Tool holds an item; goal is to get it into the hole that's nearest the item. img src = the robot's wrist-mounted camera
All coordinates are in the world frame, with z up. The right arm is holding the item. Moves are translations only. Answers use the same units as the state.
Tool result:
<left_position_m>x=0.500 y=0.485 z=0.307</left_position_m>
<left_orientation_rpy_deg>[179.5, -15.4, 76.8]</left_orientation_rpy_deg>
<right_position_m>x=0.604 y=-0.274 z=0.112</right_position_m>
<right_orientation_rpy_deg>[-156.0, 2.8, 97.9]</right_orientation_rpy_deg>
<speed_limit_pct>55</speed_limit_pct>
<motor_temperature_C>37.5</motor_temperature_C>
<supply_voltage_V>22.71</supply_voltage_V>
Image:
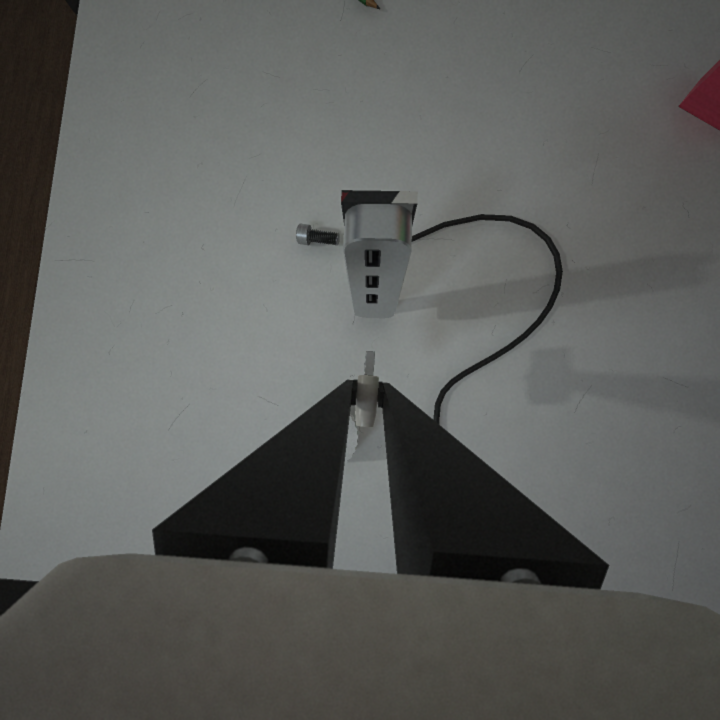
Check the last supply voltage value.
22.71 V
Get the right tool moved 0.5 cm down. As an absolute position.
x=0.604 y=-0.274 z=0.107
